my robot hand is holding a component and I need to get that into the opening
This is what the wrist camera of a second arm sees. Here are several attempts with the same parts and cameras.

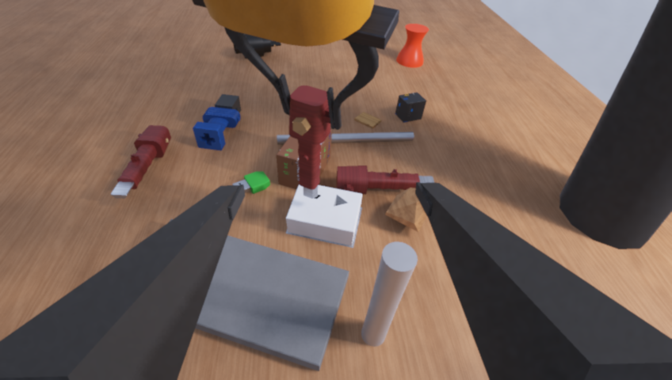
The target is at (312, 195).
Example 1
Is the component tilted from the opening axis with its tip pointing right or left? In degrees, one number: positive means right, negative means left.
-1.9
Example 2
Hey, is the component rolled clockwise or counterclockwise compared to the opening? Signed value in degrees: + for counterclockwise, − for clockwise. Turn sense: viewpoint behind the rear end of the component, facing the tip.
-10.9
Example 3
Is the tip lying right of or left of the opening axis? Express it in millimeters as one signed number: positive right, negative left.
-2.8
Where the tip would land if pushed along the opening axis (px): (309, 203)

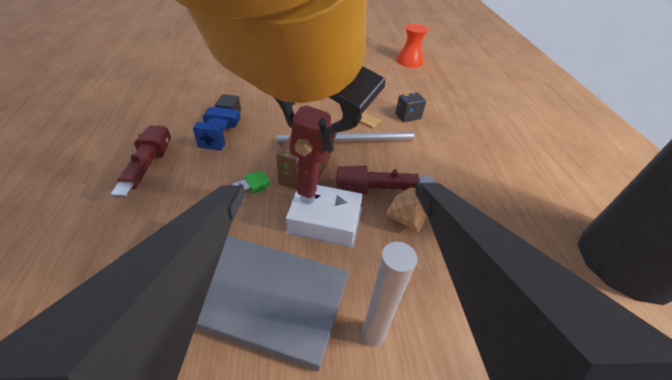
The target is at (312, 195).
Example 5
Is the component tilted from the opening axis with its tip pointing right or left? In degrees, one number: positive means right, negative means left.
-4.2
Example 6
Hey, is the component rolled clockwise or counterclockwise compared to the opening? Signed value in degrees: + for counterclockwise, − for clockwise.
-7.7
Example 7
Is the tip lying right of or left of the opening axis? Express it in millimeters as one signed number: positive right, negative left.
-5.5
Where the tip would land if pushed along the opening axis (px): (306, 201)

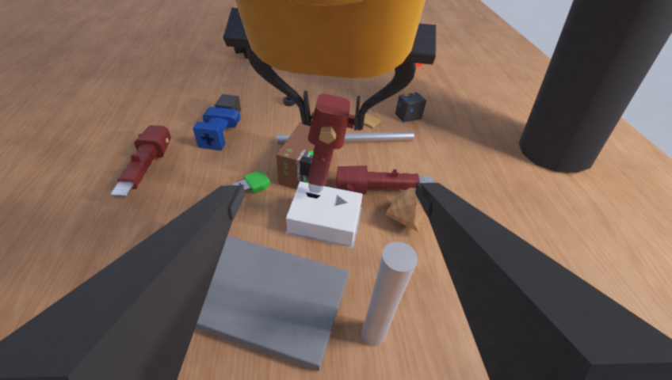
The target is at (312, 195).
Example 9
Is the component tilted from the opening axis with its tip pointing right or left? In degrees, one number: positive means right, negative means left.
-7.8
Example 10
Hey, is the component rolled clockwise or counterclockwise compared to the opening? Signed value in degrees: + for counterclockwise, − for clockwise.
5.9
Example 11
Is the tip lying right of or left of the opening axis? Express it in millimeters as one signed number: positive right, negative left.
1.9
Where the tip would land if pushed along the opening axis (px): (315, 193)

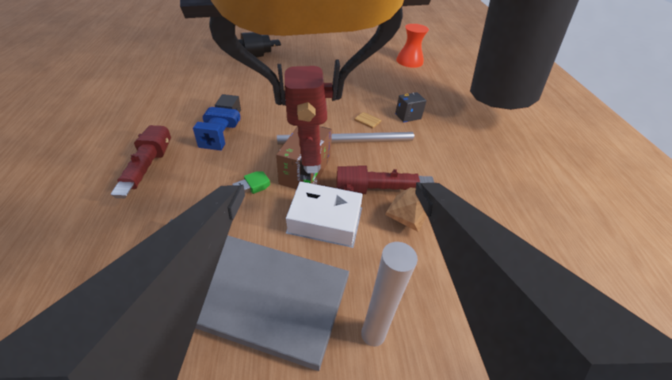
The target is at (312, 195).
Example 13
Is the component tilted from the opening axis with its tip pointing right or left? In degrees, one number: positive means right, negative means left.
2.1
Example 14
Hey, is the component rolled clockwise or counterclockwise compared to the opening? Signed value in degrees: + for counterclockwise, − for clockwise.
15.8
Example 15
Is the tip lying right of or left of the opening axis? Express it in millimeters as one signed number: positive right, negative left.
0.2
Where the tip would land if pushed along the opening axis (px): (313, 193)

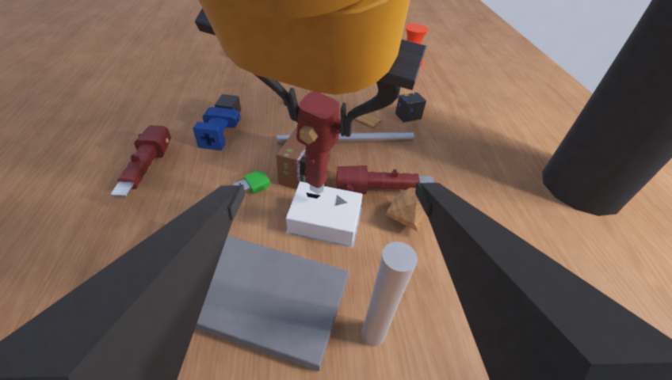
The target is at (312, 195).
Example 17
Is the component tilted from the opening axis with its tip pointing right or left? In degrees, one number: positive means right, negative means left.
-2.0
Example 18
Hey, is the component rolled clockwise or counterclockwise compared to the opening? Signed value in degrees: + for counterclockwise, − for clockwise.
-15.9
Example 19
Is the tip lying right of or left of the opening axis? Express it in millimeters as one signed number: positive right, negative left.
2.0
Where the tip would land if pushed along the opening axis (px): (315, 199)

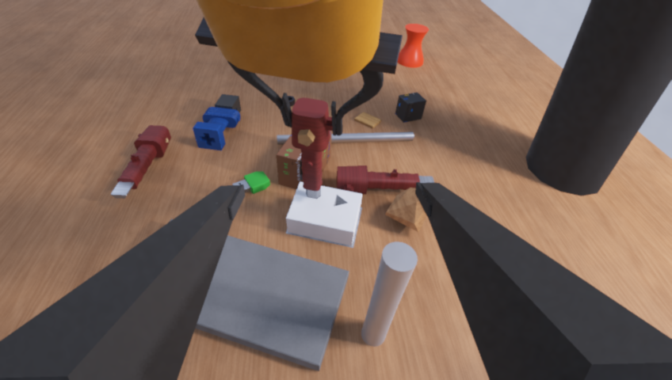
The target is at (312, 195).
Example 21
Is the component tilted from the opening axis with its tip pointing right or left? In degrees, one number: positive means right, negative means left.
0.0
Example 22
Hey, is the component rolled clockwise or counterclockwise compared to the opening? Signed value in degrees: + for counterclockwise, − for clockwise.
0.0
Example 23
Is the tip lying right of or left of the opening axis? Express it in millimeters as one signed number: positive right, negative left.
0.0
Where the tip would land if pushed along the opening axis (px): (312, 195)

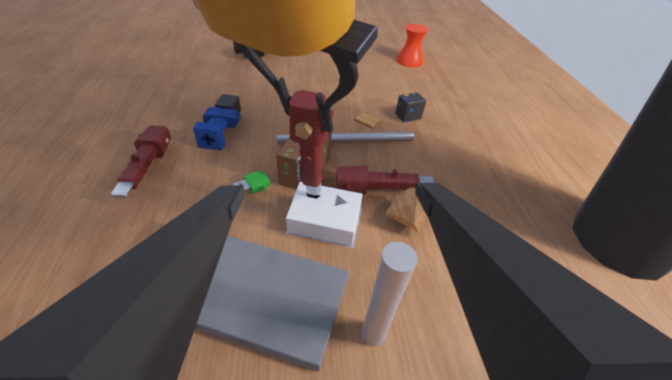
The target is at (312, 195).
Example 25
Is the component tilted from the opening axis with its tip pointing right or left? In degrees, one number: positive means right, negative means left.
0.9
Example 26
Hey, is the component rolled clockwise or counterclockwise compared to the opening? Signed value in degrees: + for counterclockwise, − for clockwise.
-1.2
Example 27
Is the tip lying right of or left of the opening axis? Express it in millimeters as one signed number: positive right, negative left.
0.0
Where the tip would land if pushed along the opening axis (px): (312, 195)

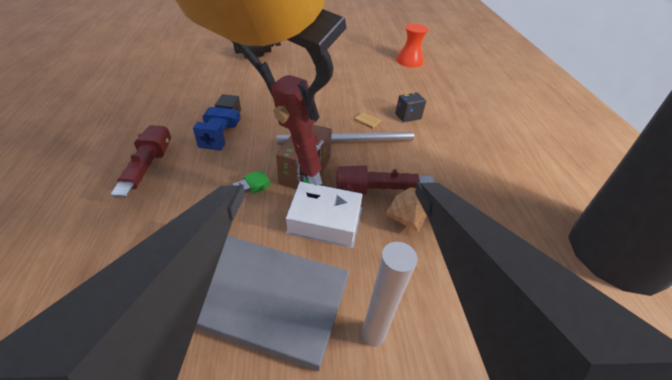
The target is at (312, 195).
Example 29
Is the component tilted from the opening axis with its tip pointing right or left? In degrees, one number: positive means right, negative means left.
9.2
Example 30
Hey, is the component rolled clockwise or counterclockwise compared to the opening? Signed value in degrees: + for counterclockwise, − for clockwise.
-24.7
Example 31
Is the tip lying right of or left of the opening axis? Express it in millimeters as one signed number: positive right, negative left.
1.6
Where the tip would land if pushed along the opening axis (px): (314, 190)
